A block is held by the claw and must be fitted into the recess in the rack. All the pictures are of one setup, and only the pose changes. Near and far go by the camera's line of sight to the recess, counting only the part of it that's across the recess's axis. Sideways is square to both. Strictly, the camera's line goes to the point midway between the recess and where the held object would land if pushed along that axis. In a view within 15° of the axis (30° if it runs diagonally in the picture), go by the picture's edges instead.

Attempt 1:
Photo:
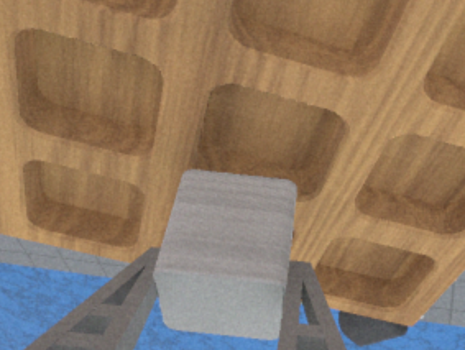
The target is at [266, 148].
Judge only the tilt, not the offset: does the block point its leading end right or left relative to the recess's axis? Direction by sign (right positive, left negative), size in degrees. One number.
0
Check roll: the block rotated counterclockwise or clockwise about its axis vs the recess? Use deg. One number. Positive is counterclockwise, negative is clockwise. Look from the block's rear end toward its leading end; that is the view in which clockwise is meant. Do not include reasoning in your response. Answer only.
12
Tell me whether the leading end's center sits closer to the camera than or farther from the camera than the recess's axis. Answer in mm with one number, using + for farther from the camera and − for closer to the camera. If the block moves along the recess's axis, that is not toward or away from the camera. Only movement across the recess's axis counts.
12.2
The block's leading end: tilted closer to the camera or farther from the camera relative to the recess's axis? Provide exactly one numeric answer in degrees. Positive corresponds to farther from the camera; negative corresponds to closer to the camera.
-2

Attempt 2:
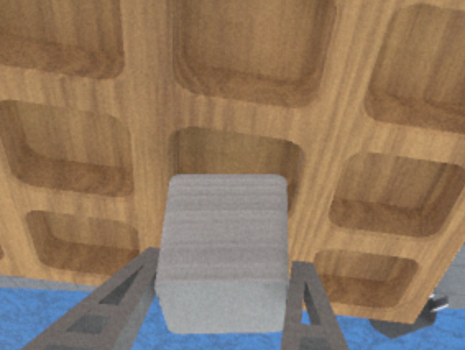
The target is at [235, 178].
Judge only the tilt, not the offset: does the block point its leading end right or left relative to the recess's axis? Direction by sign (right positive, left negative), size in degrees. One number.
-6
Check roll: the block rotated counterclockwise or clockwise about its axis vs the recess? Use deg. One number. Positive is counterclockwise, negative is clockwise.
6
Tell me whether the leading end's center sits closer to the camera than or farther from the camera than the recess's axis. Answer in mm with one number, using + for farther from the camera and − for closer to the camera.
-3.3
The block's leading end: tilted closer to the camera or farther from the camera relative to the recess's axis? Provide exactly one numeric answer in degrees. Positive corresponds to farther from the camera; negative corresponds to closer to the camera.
-4

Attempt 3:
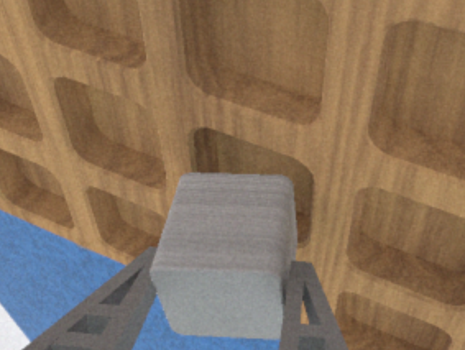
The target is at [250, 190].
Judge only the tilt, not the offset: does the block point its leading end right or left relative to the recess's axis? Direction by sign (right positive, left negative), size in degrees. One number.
-18
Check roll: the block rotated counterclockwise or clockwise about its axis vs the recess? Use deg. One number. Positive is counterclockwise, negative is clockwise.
6

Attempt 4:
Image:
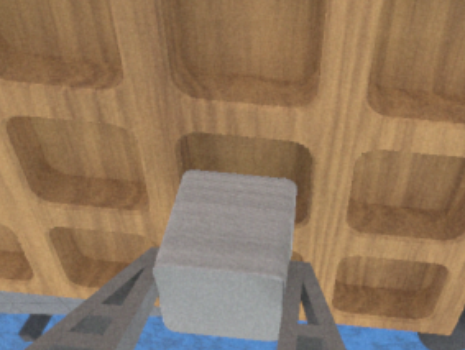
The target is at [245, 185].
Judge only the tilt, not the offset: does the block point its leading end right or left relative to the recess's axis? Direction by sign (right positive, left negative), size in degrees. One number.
0
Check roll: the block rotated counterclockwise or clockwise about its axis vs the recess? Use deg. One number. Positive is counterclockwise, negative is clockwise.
0
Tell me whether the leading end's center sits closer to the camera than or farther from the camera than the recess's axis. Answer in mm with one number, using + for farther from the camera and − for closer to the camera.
0.0
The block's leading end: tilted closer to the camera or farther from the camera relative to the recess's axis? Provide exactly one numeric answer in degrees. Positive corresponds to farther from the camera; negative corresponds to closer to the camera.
0

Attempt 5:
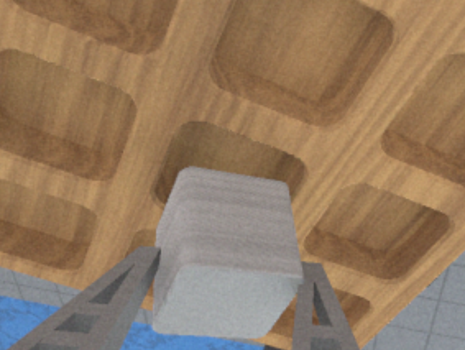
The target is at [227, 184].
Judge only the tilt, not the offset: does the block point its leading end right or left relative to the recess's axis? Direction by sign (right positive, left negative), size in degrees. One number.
-13
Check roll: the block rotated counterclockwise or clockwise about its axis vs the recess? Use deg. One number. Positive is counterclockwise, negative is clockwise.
2
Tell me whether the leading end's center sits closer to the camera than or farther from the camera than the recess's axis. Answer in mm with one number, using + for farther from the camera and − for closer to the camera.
0.7
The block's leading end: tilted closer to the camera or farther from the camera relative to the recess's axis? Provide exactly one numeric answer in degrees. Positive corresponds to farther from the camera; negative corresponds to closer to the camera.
-2

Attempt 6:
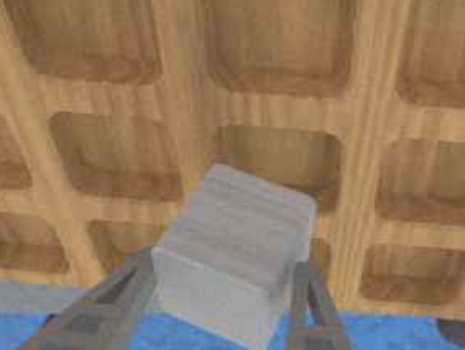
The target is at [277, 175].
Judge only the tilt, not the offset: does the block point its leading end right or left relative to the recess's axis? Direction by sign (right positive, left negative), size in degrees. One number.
17
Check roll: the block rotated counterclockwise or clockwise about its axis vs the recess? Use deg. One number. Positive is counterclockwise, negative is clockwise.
-3
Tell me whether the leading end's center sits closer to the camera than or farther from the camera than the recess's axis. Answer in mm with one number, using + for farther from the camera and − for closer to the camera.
-1.8

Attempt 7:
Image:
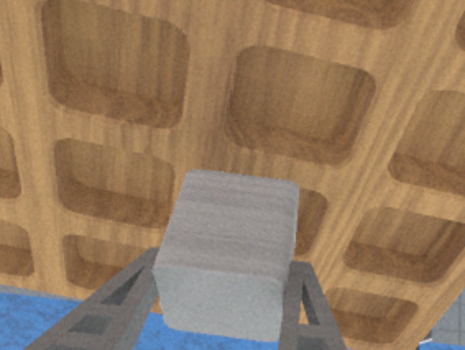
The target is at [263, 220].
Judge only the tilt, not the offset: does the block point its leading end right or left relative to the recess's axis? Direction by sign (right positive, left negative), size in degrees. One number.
2
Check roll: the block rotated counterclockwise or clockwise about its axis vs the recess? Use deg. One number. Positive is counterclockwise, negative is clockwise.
10
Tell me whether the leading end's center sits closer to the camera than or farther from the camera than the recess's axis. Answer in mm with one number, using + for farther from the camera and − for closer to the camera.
-21.1
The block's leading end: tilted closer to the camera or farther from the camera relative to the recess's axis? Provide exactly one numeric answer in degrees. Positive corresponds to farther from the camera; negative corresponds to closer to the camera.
-1

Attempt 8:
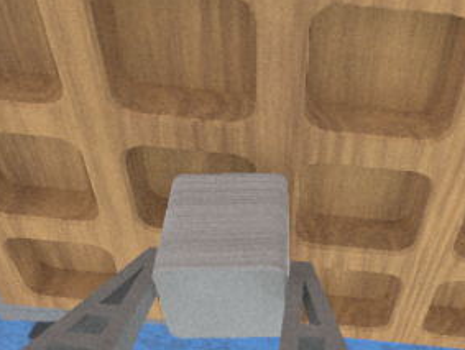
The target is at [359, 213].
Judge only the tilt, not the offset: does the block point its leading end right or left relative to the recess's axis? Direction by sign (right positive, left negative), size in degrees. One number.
-5
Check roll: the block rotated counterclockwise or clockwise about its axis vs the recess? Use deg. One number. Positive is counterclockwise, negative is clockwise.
4
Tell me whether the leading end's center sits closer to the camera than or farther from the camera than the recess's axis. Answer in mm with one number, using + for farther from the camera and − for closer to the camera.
-2.8
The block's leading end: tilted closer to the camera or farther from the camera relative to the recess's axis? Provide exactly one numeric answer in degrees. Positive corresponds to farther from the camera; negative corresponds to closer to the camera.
2
